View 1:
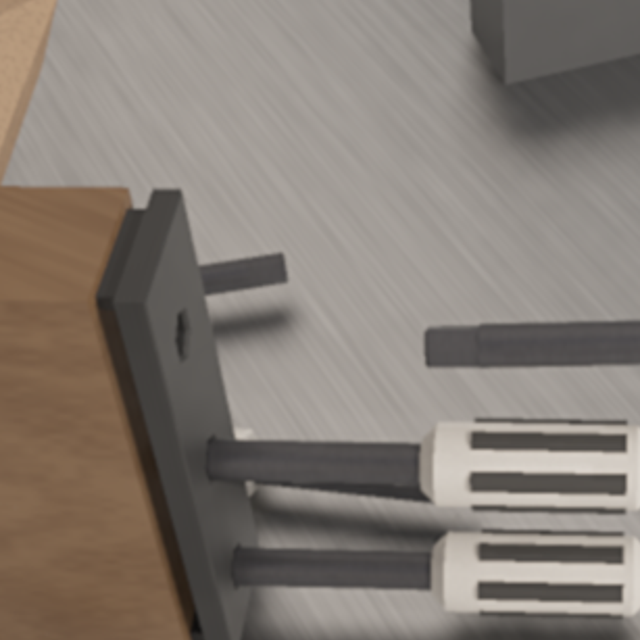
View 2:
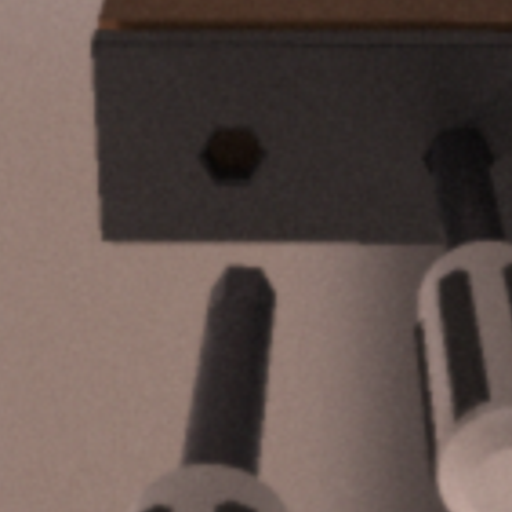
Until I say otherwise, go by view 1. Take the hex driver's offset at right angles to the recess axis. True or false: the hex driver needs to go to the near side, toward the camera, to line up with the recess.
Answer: True
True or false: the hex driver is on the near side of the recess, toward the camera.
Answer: False
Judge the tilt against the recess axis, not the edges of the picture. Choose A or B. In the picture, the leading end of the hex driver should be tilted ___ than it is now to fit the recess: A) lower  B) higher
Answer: B
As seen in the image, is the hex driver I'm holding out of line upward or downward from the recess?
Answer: downward
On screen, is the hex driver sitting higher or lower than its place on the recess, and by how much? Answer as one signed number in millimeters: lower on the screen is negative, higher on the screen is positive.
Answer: -1 mm
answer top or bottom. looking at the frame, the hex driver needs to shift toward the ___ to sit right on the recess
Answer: top
